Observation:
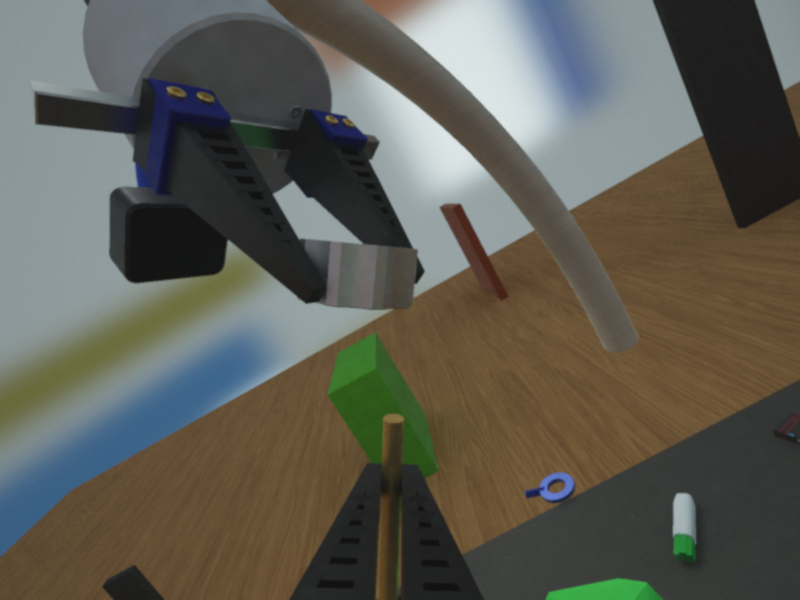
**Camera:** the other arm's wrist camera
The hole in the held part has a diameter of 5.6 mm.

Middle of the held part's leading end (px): (354, 300)
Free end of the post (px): (393, 418)
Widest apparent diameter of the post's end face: 21 px
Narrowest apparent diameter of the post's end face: 9 px
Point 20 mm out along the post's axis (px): (395, 343)
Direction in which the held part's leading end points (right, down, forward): [-0.09, 0.99, 0.12]
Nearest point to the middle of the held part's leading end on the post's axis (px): (396, 317)
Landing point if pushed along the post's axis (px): (353, 386)
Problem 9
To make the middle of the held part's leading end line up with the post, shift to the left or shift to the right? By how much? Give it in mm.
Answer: Right, 11.1 mm
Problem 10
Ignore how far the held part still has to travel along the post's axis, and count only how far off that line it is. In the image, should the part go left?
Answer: No
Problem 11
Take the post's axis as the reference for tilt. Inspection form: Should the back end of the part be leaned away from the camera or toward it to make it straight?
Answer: The back end should be leaned 4° toward the camera.
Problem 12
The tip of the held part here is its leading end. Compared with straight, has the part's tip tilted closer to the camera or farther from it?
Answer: Closer to the camera.
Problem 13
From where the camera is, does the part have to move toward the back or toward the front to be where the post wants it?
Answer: front
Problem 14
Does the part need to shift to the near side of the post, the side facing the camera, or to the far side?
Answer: near
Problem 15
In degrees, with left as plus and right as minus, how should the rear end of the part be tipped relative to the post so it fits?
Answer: +4°
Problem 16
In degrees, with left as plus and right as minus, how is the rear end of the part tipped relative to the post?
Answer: -4°
